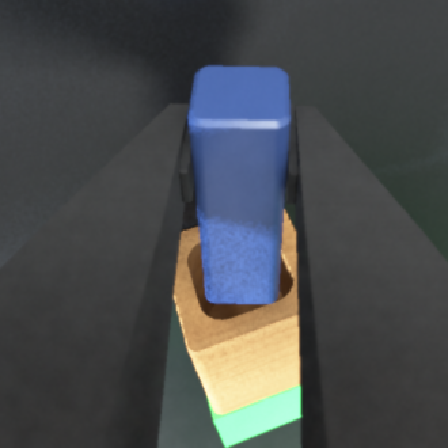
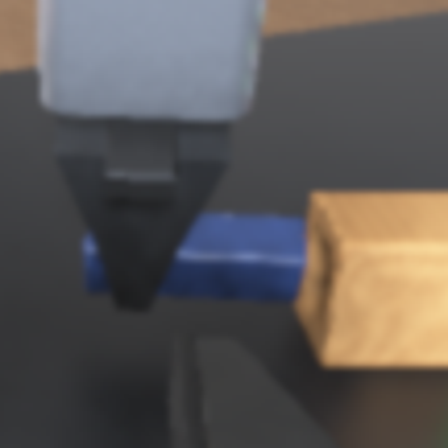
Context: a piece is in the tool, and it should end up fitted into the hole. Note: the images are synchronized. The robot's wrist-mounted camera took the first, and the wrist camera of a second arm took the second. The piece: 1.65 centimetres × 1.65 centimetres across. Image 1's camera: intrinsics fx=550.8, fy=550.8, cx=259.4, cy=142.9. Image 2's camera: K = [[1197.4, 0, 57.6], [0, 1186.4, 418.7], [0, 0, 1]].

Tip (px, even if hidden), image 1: (242, 274)
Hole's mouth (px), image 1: (239, 269)
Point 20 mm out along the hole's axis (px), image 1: (228, 219)
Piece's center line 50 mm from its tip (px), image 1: (240, 107)
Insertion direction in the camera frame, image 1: [0.10, 0.70, 0.71]
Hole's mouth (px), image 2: (317, 278)
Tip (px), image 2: (301, 260)
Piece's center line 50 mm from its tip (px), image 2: (99, 251)
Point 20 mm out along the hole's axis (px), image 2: (238, 277)
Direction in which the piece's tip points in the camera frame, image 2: [1.00, 0.06, -0.06]
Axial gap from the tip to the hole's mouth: 4.8 mm
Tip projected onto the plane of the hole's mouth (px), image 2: (320, 260)
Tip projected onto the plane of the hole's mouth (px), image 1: (245, 284)

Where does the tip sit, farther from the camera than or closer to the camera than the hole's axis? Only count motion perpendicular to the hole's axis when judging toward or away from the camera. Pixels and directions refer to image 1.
Closer

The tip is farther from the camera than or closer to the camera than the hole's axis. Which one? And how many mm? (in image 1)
Closer, 4.7 mm

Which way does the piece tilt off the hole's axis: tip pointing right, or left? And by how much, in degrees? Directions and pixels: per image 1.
Left, 7°

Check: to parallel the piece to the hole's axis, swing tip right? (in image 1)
Yes

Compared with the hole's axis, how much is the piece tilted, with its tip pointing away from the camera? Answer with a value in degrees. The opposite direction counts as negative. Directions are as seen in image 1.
-1

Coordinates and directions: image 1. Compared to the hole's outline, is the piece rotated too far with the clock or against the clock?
with

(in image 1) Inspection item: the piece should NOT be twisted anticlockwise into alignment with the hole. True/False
False

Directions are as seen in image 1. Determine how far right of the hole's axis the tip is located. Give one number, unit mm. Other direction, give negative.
0.6
